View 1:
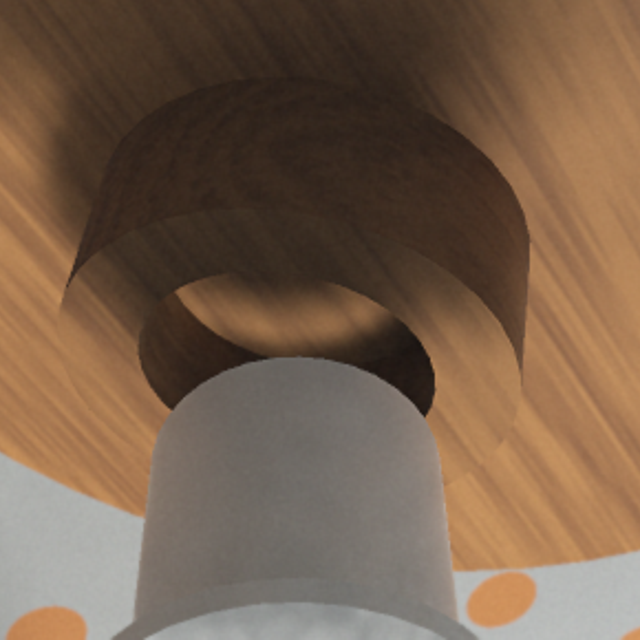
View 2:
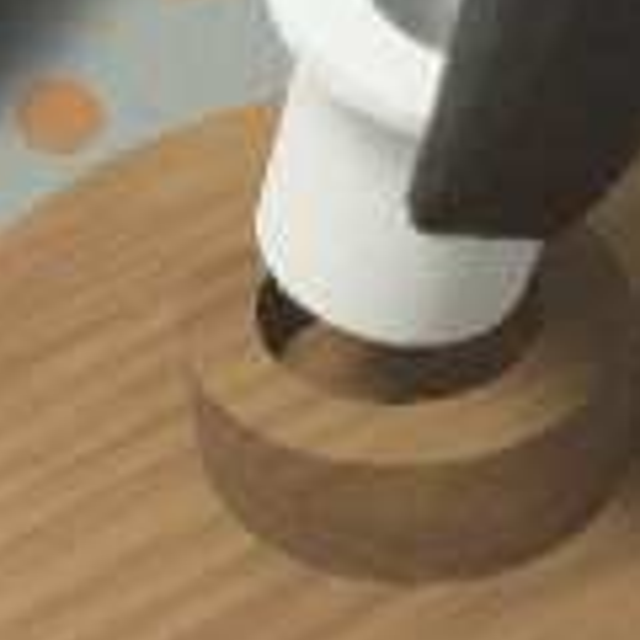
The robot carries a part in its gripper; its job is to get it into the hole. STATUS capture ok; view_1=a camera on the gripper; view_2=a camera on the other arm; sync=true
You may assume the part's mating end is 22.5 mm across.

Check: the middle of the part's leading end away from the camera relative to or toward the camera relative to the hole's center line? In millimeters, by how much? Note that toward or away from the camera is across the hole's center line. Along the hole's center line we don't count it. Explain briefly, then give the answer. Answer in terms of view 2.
View 2: leading end at (390, 240), hole at (397, 304)
View 1: leading end at (295, 474), hole at (285, 371)
Let g be the gap along the axis, d the offset away from view 2's camera, and s the offset to the right in view 2
s ≈ -0.1 mm
In view 2 it looks 5.4 mm out along the axis: 0.74 g + 0.68 d = 5.4
In view 1 it looks 2.3 mm across the axis (right is positive): -1.0 d - 0.05 s = 2.3
Solving: g = 9.4 mm, d = -2.3 mm
Final answer: toward, 2.3 mm

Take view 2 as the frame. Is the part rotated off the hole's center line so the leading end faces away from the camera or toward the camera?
away

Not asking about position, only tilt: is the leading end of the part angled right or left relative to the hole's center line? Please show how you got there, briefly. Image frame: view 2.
Leading end at (390, 240)
10 mm back along its center line: (417, 159)
If it were straight, that would be at (382, 148)
The difference has a component of 34.4 px right
At about 12.76 px/mm, that's 34.4 / 12.76 = 2.7 mm
Its tail end leans asin(2.7 / 10) = 16° that way, so its leading end points left
Final answer: left
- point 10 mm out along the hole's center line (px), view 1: (265, 474)
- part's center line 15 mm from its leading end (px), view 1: (295, 617)
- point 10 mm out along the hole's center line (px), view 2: (389, 218)
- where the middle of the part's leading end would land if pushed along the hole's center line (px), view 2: (398, 322)
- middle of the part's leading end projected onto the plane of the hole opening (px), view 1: (313, 377)
